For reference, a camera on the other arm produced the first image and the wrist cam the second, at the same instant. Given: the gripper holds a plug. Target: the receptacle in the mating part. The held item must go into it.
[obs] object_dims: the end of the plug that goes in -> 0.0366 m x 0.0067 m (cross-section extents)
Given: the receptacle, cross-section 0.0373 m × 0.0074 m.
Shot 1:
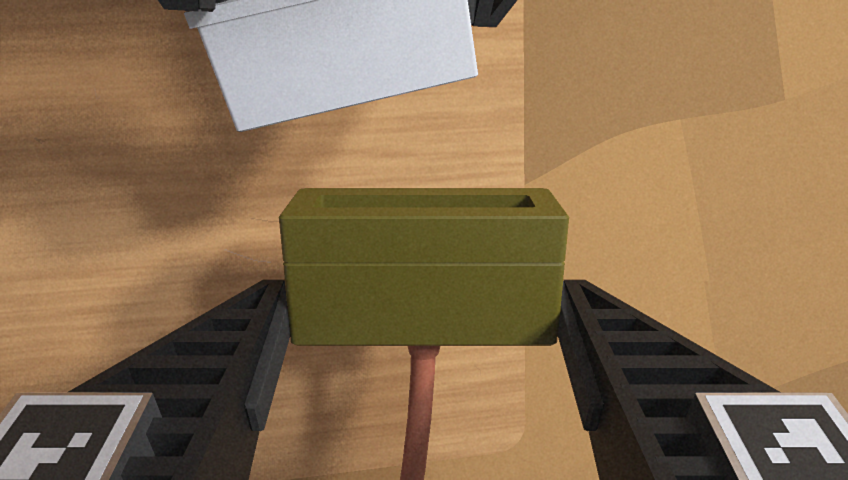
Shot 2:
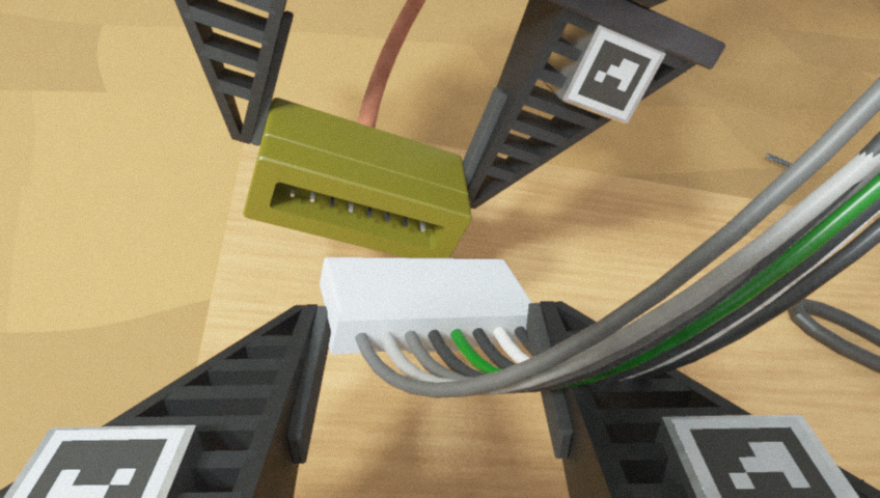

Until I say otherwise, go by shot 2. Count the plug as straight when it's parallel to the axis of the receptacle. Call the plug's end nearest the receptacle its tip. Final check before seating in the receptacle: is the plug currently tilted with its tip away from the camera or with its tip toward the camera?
It is tilted with its tip 6° away from the camera.
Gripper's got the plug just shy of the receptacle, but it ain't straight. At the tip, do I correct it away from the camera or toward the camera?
Toward
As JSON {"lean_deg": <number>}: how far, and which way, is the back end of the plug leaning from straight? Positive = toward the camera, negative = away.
{"lean_deg": 6}
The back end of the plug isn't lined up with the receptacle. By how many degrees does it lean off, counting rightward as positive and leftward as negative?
+14°
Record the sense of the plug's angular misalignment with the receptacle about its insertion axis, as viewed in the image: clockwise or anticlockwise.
anticlockwise
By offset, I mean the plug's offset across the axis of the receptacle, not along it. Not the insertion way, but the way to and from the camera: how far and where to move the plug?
2 mm farther from the camera
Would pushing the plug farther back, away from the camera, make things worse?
No
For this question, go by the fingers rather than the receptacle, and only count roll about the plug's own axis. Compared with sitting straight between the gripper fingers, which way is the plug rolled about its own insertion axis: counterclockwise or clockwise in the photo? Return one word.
clockwise
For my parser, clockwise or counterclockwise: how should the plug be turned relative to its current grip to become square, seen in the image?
counterclockwise
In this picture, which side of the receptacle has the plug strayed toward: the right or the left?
It has strayed toward the right.
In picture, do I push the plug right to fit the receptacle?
No
